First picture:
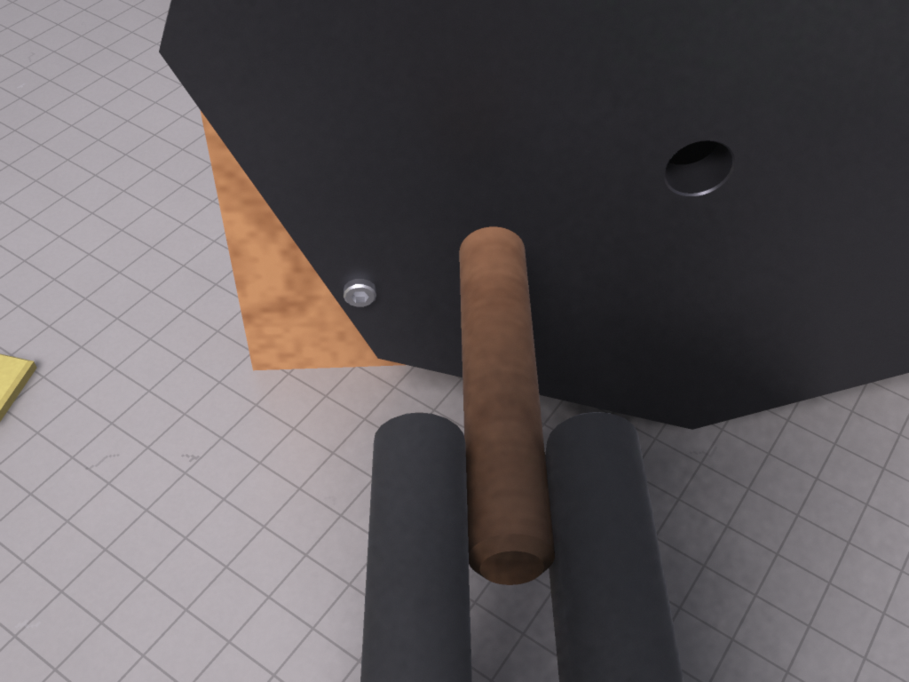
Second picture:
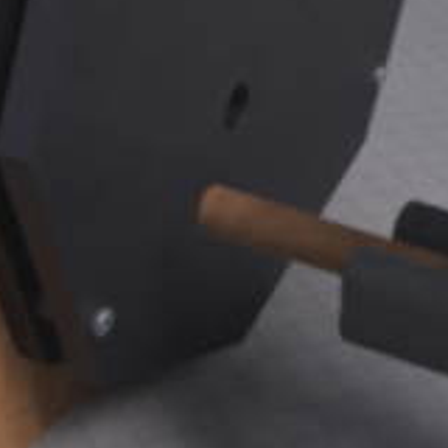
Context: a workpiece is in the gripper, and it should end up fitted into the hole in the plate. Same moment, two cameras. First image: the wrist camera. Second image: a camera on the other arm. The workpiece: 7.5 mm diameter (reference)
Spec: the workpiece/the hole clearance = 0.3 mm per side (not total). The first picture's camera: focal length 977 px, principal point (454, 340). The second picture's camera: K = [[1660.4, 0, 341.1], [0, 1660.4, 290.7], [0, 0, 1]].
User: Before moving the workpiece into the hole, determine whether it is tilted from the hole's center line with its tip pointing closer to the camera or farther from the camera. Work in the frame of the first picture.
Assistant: Farther
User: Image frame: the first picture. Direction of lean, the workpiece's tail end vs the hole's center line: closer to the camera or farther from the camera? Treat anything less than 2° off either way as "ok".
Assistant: Closer
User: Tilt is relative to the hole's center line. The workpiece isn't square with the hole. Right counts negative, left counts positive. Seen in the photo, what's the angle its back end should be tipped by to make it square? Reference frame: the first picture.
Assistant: -2.0°
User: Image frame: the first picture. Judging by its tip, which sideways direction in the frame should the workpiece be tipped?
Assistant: Left
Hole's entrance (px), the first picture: (699, 169)
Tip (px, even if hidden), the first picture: (491, 246)
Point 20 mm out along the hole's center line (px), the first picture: (742, 290)
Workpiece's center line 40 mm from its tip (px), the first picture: (510, 547)
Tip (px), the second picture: (205, 206)
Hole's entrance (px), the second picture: (236, 107)
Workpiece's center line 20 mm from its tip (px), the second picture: (319, 243)
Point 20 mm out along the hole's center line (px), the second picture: (345, 142)
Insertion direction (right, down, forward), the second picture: [-0.90, -0.32, 0.30]
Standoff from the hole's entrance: 8.5 mm
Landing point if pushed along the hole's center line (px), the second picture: (157, 190)
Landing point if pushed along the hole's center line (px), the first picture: (485, 197)
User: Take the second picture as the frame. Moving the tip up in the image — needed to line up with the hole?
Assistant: Yes
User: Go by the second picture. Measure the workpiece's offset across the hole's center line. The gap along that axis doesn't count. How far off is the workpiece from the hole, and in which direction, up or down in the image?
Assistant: 16.5 mm down
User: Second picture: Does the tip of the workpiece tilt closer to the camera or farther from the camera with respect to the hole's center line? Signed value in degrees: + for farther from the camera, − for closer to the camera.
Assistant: 4.6
